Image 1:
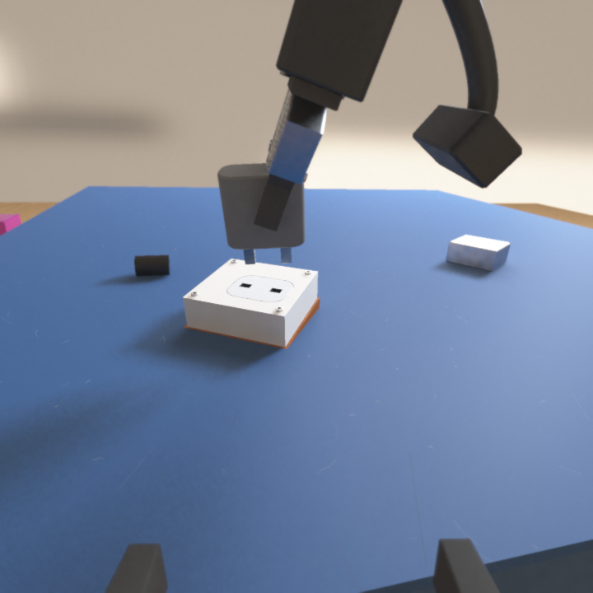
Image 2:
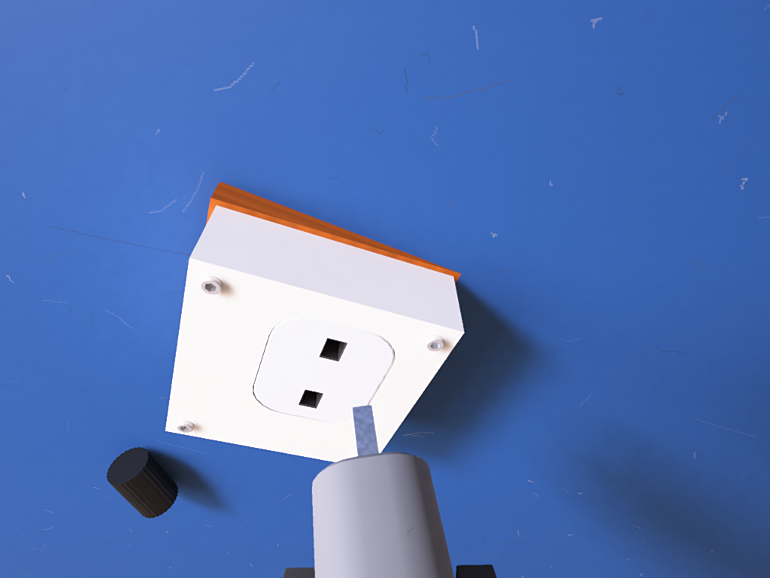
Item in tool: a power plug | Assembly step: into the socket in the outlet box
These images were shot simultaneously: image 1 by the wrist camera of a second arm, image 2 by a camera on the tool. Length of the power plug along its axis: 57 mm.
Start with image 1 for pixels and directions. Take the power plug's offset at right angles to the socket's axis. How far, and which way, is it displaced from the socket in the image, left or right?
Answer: 5.8 mm right

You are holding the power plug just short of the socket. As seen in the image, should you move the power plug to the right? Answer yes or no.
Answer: No

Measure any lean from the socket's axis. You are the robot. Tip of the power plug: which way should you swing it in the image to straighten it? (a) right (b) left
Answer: b

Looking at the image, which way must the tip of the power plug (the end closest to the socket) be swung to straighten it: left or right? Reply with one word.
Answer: left

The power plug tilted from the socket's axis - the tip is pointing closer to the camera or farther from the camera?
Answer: Farther

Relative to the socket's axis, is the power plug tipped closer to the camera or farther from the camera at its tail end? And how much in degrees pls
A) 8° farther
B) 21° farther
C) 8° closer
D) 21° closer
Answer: C

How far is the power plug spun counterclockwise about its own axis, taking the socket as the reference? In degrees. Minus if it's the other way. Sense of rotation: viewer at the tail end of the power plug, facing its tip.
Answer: 21

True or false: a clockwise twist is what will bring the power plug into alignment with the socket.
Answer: True

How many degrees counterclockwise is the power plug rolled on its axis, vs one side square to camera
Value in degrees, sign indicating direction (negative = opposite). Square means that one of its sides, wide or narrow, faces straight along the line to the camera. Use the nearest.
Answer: -4

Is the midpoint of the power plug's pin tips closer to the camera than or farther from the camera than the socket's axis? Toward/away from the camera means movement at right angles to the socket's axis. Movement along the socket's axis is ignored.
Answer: Closer
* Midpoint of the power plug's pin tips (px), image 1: [268, 262]
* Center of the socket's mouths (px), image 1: [260, 287]
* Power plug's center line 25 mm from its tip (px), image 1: [265, 225]
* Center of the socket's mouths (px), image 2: [321, 375]
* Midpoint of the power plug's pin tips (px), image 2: [364, 440]
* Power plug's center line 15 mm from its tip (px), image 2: [373, 508]
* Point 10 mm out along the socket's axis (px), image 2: [317, 407]
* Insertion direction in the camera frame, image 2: [-0.01, -0.65, 0.76]
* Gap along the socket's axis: 23.8 mm
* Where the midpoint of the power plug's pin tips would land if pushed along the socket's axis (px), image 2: [366, 359]
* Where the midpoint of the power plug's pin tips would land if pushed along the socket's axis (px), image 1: [269, 296]

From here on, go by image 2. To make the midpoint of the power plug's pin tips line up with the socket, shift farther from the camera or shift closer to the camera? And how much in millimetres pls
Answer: 8.0 mm farther

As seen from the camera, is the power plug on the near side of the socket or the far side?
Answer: near
